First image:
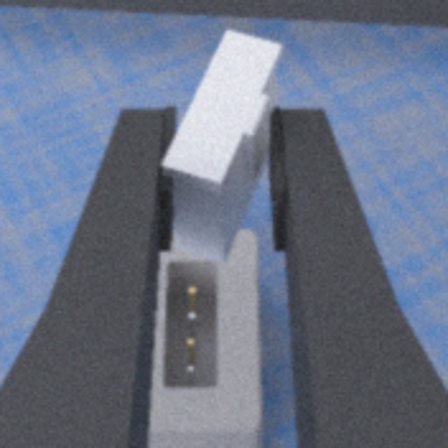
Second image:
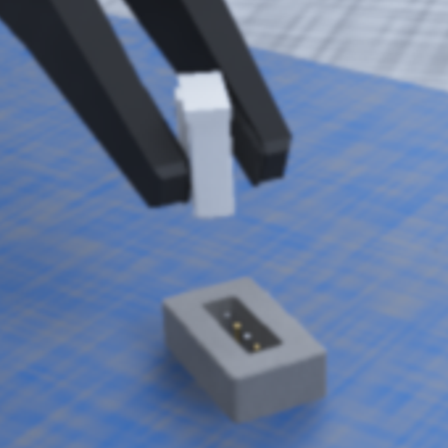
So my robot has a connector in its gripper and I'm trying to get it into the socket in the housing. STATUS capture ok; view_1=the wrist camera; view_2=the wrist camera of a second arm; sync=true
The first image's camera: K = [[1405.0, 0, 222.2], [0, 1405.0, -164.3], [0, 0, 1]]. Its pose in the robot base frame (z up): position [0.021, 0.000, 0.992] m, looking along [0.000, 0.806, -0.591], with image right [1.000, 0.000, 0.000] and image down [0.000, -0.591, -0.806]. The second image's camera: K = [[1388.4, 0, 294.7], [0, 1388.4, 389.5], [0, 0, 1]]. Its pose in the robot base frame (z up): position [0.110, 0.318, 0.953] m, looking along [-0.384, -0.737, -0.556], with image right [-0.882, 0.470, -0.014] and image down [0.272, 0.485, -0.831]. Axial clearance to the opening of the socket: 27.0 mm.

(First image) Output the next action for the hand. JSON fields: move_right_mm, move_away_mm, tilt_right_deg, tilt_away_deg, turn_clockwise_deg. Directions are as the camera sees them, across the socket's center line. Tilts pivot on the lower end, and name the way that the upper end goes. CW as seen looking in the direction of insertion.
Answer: {"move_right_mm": -5.0, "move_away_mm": -0.3, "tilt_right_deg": 1, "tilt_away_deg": 6, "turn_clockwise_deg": -21}

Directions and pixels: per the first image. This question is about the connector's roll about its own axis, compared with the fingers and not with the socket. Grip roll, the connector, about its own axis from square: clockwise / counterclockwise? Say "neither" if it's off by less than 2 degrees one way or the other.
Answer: clockwise

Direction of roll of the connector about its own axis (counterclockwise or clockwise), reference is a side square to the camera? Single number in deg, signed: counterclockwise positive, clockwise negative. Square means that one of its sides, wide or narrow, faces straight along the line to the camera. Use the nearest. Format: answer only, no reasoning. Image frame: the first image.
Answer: -22
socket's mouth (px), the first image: (191, 321)
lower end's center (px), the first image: (227, 192)
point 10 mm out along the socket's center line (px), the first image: (190, 277)
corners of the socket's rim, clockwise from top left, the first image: (167, 260), (218, 260), (217, 388), (162, 388)
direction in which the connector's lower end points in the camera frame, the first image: [0.02, 0.74, 0.67]
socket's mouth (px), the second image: (241, 323)
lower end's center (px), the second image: (211, 197)
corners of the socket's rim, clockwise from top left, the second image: (199, 304), (235, 294), (285, 344), (248, 355)
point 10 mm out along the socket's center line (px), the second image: (239, 276)
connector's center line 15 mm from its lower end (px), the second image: (204, 113)
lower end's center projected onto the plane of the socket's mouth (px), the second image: (218, 331)
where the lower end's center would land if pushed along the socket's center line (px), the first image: (227, 319)

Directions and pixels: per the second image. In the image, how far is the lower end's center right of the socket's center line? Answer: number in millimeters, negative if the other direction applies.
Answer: -4.4
